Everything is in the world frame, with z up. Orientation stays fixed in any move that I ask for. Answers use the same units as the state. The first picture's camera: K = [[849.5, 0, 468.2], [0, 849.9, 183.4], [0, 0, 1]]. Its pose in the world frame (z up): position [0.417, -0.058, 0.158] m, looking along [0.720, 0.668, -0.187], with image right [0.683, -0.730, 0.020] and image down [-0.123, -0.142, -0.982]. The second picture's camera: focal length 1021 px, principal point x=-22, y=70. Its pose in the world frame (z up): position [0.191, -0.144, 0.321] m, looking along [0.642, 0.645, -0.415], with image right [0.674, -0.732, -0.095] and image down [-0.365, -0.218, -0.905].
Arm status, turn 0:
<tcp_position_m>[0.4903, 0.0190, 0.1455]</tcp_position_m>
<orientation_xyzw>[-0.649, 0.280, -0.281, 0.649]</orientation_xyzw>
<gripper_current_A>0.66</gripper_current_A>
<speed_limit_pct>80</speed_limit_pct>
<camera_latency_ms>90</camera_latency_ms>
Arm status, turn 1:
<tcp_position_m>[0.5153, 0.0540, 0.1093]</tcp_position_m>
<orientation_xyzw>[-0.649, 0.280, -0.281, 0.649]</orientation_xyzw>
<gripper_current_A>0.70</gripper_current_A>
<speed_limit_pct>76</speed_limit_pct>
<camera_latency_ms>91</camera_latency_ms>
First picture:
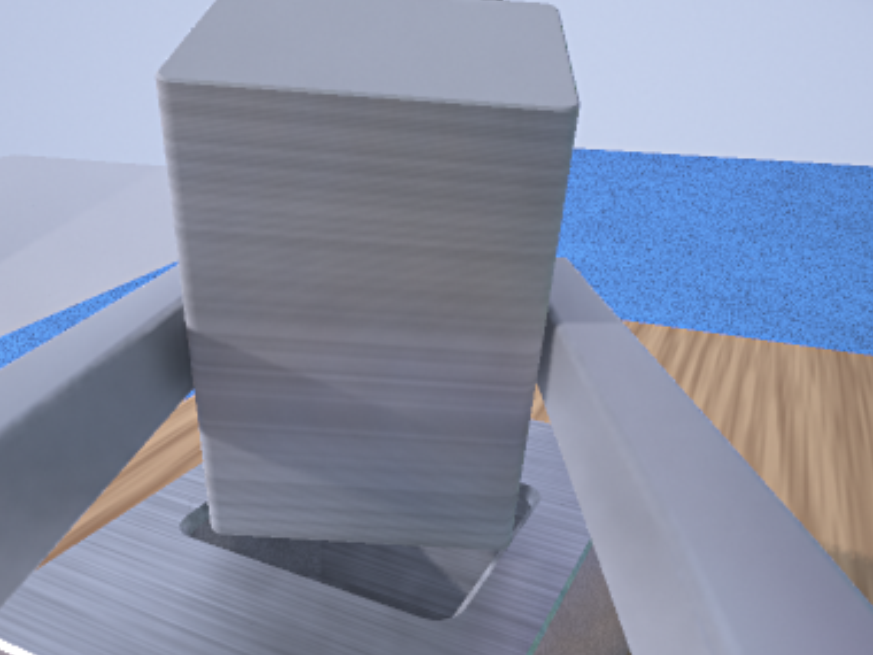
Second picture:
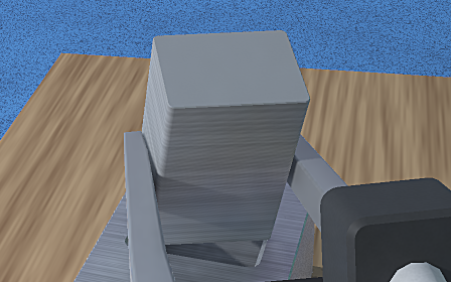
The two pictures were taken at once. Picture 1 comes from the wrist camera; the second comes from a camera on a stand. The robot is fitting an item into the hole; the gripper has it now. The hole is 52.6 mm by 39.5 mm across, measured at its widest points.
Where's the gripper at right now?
[0.5153, 0.0540, 0.1093]
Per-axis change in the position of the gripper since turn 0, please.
[0.0250, 0.0350, -0.0362]
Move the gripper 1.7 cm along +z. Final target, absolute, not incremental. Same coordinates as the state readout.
[0.5153, 0.0540, 0.1263]
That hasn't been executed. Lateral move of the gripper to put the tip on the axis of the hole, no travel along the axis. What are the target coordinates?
[0.5133, 0.0534, 0.1093]
